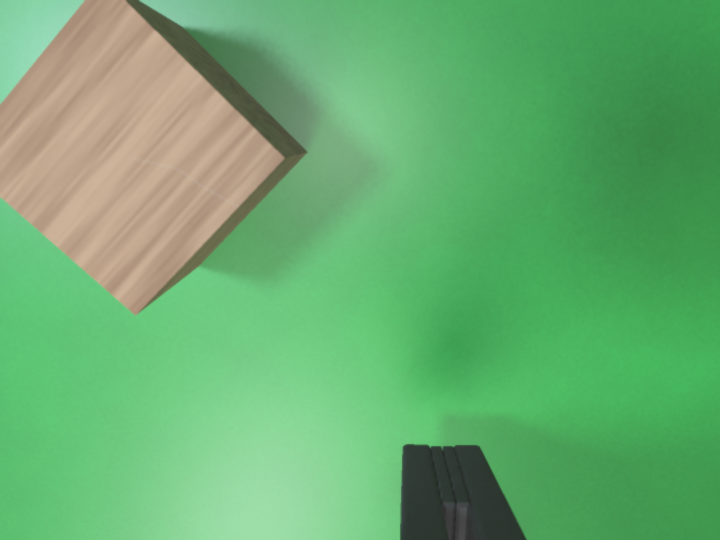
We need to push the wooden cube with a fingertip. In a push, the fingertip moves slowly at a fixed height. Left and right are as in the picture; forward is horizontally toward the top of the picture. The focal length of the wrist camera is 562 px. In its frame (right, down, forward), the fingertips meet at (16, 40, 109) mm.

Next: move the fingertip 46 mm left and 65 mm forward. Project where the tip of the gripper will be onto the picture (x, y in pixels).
(179, 127)

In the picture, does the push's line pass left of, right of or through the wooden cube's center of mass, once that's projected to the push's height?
Right of it

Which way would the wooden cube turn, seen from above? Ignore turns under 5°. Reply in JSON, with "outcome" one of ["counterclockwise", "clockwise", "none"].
{"outcome": "counterclockwise"}
